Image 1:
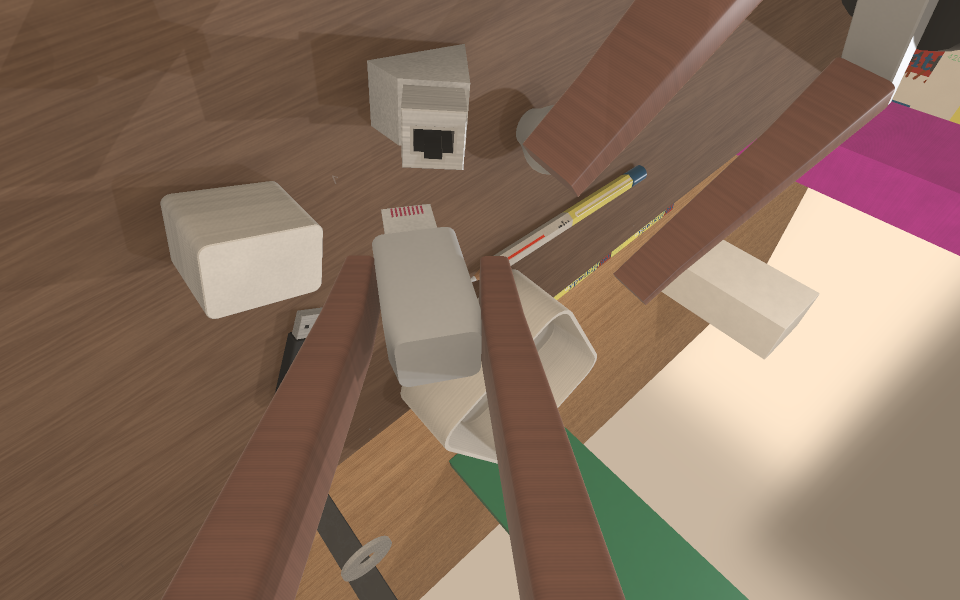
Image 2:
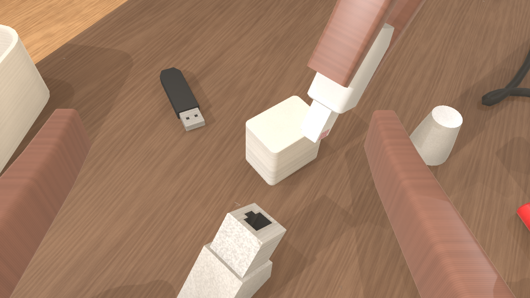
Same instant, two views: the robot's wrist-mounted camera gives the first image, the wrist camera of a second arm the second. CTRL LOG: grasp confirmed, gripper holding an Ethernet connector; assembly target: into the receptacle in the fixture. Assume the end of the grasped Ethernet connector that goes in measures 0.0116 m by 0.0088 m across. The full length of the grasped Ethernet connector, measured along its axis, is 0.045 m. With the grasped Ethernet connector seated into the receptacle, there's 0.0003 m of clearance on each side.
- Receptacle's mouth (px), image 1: (433, 141)
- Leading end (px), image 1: (406, 217)
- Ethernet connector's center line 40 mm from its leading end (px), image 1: (434, 338)
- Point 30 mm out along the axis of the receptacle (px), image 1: (434, 194)
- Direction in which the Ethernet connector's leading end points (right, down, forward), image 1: [-0.23, -0.69, 0.69]
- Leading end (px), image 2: (314, 134)
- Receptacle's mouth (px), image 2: (258, 221)
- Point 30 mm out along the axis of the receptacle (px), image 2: (292, 160)
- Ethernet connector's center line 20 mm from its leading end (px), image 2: (337, 88)
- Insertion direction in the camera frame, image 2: [-0.44, 0.82, 0.36]
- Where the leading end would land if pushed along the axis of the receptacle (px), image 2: (266, 217)
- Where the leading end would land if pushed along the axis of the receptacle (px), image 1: (411, 140)
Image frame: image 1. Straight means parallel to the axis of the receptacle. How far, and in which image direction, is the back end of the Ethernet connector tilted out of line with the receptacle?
9.1° to the right
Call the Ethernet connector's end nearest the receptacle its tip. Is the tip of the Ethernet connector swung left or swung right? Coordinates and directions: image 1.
It's swung left.
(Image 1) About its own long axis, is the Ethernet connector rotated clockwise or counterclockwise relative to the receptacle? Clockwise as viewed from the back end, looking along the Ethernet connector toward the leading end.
Counterclockwise
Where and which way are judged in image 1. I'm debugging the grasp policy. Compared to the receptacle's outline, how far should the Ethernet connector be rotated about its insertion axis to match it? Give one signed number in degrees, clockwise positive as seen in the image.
4.2°
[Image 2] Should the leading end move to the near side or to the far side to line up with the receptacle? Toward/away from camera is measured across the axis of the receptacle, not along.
Near side
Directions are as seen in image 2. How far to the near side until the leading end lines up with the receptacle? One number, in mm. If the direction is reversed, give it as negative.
+6
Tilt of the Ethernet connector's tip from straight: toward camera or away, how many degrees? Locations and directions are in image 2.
Away, 8.7°
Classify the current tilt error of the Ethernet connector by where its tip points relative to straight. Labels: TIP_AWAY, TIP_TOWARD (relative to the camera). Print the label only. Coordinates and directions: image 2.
TIP_AWAY
